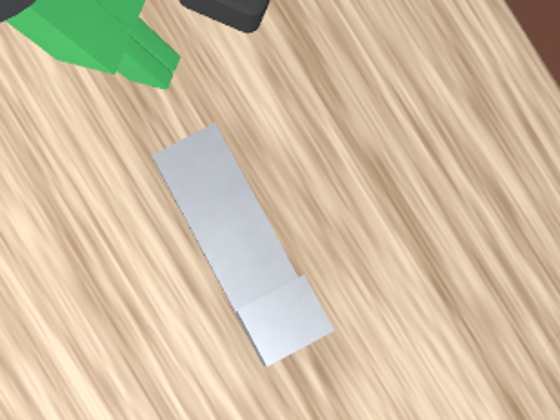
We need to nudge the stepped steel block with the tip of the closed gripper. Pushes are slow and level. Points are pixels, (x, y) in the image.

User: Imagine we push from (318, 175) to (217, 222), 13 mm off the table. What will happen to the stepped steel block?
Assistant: It slides, and turns counterclockwise by about 30° (seen from above).
